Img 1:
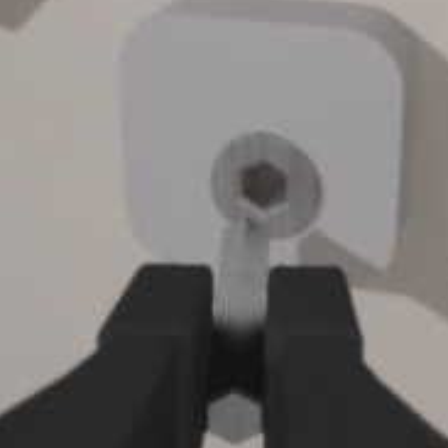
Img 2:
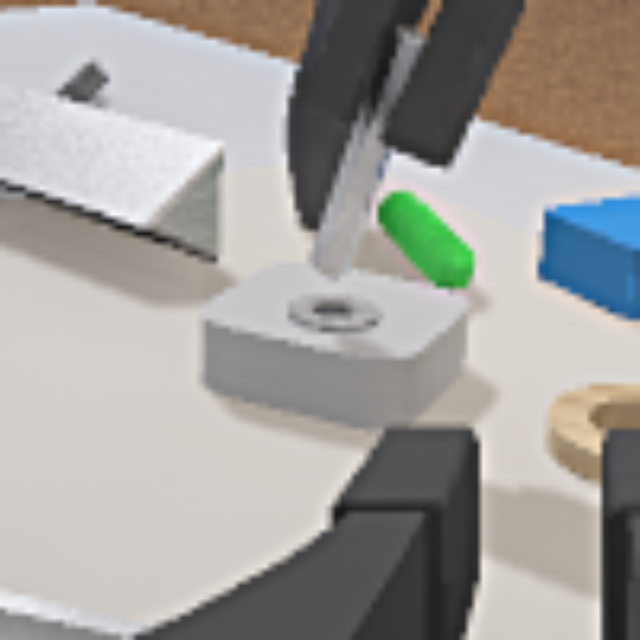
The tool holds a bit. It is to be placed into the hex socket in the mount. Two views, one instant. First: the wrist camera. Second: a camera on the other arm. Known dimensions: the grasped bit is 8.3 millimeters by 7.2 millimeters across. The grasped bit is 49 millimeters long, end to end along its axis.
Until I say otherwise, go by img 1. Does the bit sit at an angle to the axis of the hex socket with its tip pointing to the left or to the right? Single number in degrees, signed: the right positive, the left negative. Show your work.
Tip at (246, 239)
30 mm back along its center line: (240, 335)
If it were straight, that would be at (181, 336)
The difference has a component of 56.9 px to the right
At about 7.21 px/mm, that's 56.9 / 7.21 = 7.9 mm
Its back end leans asin(7.9 / 30) = 15° that way, so its tip points to the left
Final answer: -15
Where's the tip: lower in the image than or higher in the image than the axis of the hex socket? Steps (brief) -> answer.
Tip at (246, 239), hex socket at (262, 188)
Gap along the axis ≈ 9.6 mm
Pushed straight in, it lands at (263, 214)
Its miss has a component of 25.4 px toward the bottom of the picture
Scale that way ≈ 5.59 px/mm
Offset = 25.4 / 5.59 = 4.5 mm
Final answer: lower
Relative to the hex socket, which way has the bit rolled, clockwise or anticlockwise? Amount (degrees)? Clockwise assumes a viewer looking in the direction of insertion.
0°
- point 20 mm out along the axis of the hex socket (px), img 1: (224, 242)
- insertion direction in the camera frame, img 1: [0.27, -0.38, 0.88]
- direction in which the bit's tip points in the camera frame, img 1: [0.01, -0.38, 0.93]
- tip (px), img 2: (327, 269)
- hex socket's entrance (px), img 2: (334, 308)
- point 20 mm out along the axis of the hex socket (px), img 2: (340, 211)
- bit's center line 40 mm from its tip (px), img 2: (394, 80)
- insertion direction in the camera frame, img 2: [-0.11, 0.93, 0.35]
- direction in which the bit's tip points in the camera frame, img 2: [-0.37, 0.85, 0.37]
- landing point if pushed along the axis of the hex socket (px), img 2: (325, 315)
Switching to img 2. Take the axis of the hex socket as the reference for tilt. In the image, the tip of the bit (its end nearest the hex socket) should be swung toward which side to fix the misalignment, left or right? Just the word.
right
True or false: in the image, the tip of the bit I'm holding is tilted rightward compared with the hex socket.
False
